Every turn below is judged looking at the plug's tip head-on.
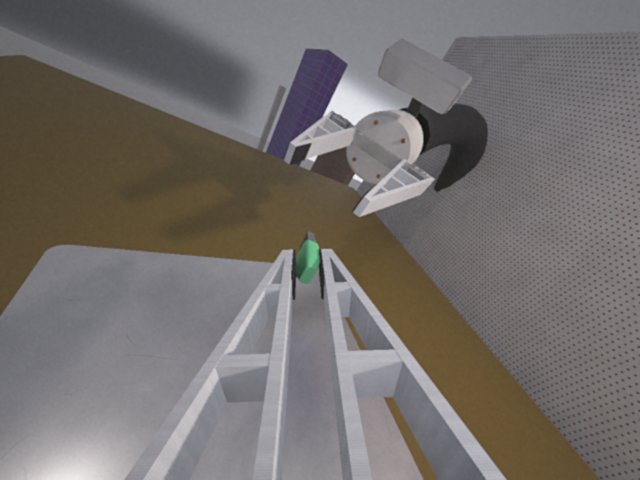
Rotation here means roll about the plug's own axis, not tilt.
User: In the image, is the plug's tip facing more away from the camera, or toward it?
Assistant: Away

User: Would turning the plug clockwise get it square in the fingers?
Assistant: Yes
